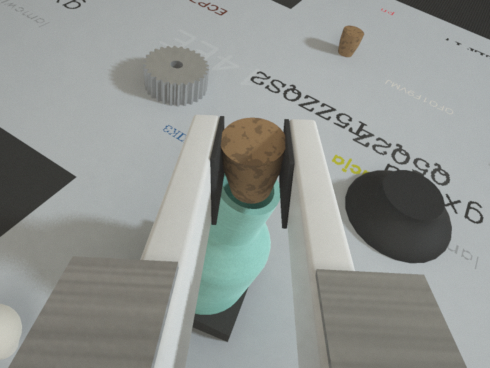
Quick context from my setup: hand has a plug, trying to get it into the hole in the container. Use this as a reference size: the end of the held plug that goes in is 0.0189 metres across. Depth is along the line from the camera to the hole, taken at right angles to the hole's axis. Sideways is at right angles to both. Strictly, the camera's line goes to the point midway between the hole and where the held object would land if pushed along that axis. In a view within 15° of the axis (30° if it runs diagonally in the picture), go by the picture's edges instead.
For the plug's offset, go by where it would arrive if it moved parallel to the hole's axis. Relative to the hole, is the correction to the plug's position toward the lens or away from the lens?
Away from the lens
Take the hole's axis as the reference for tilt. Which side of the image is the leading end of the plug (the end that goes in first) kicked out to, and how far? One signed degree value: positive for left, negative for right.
-15°
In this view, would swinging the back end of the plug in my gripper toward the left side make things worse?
Yes
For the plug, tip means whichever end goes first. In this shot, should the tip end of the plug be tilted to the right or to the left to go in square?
It should be tilted to the left.
